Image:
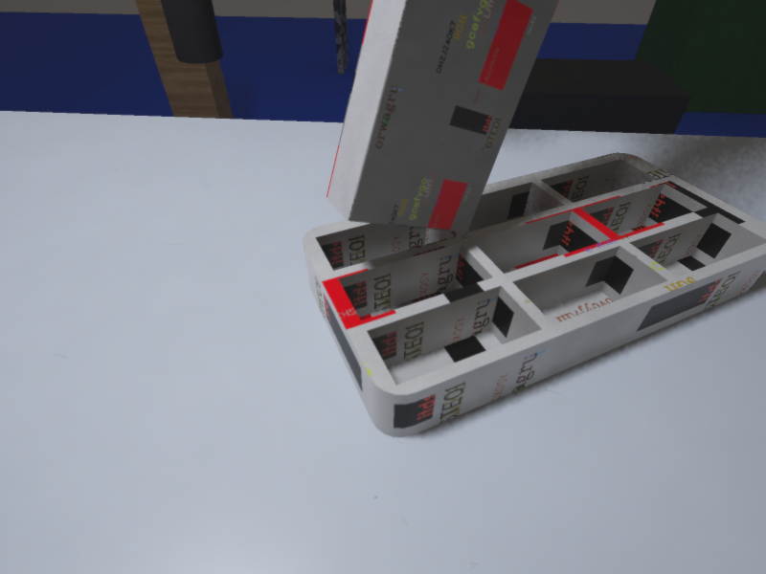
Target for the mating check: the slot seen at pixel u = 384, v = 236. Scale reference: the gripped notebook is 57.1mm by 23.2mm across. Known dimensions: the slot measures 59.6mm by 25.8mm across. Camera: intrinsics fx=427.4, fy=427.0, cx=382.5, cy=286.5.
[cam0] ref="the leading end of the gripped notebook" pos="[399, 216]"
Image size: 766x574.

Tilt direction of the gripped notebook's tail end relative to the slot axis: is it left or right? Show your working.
Tip at [399, 216]
50 mm back along its center line: [439, 89]
If it were straight, that would be at [402, 91]
The difference has a component of 38.8 px right
At about 2.87 px/mm, that's 38.8 / 2.87 = 13.5 mm
Its tail end leans asin(13.5 / 50) = 16° that way, so its tip points left
Answer: Right
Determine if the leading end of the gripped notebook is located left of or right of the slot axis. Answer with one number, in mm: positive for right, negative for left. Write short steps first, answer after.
Tip at [399, 216], slot at [384, 236]
Gap along the axis ≈ 19.4 mm
Pushed straight in, it lands at [397, 253]
Its miss has a component of 13.2 px right
Scale that way ≈ 2.19 px/mm
Offset = 13.2 / 2.19 = 6.0 mm
Answer: 6.0
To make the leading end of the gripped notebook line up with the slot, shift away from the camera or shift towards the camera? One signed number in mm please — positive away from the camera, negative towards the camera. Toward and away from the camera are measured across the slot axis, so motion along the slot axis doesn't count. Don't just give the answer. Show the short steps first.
Tip at [399, 216], slot at [384, 236]
Gap along the axis ≈ 19.4 mm
Pushed straight in, it lands at [397, 253]
Its miss has a component of 16.0 px towards the camera
Scale that way ≈ 1.35 px/mm
Offset = 16.0 / 1.35 = 11.9 mm
Answer: 11.9
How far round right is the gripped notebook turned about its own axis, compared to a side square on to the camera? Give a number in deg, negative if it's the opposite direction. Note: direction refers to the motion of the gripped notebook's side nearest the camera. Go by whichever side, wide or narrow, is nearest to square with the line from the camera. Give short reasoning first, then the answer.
Across its tip, its midline runs from [338, 209] to [450, 222]
Square to the camera, that would run from [334, 196] to [463, 237]
So it's rolled about 36° right
Answer: 36
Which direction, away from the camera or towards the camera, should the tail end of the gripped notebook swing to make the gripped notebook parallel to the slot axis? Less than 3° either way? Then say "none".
Towards
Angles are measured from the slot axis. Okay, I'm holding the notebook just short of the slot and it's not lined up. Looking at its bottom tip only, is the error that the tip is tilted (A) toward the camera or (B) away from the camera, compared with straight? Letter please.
A
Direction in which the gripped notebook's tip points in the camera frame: [-0.28, 0.86, 0.43]
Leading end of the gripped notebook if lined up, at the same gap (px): [385, 201]
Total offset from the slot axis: 13.3 mm
